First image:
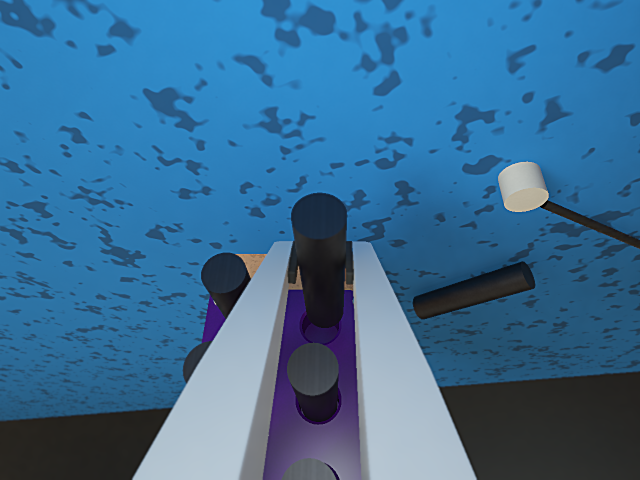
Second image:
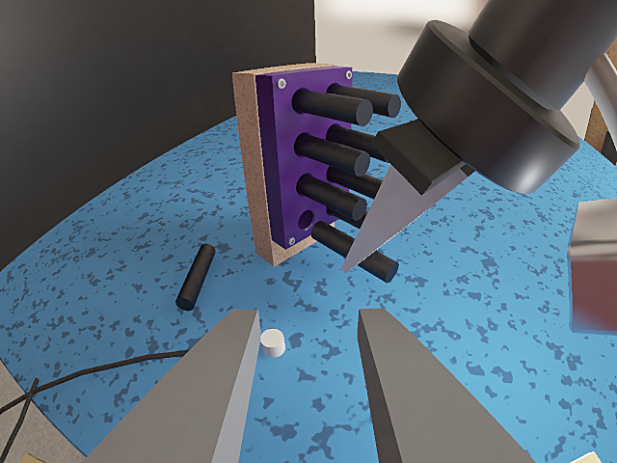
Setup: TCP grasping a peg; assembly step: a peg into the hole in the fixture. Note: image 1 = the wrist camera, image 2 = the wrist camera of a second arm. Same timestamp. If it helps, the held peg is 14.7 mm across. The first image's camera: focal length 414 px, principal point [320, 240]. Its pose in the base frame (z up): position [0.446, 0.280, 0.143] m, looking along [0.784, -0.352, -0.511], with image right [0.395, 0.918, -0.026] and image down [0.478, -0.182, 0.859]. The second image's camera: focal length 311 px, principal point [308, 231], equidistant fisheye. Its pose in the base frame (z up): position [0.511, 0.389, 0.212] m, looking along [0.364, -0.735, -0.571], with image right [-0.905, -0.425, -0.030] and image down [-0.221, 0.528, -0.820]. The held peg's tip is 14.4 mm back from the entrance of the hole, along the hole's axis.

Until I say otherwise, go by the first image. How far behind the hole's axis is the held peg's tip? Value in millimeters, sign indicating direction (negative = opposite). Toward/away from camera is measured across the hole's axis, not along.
0.7

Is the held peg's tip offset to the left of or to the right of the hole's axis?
Right

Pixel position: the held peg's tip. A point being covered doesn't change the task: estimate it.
[324, 310]

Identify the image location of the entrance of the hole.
[320, 324]

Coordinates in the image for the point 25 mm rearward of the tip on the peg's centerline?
[323, 282]

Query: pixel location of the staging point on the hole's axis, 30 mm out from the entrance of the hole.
[318, 296]

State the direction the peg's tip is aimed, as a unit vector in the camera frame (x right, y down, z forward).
[0.03, 0.52, 0.85]

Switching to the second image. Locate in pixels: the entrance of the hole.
[306, 220]

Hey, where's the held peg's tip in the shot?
[318, 230]

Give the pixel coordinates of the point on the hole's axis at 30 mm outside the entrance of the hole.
[336, 236]

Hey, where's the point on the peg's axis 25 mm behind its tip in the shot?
[344, 244]

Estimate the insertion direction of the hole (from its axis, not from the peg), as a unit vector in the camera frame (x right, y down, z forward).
[-0.68, -0.40, 0.61]

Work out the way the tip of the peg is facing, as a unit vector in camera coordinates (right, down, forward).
[-0.69, -0.41, 0.60]

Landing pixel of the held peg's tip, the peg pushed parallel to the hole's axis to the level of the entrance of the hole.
[304, 222]

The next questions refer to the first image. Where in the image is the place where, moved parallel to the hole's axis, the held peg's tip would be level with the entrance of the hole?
[325, 322]
